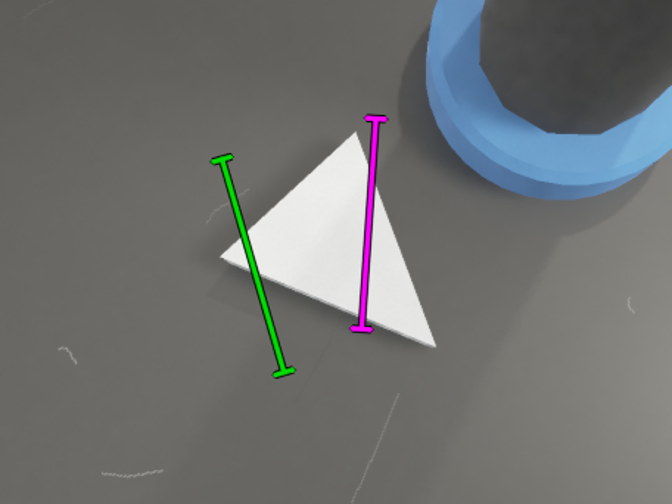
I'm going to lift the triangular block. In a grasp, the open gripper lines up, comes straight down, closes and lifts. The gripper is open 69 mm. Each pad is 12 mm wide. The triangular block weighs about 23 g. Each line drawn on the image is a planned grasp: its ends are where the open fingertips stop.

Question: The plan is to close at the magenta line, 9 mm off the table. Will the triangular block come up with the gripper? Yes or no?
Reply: Yes
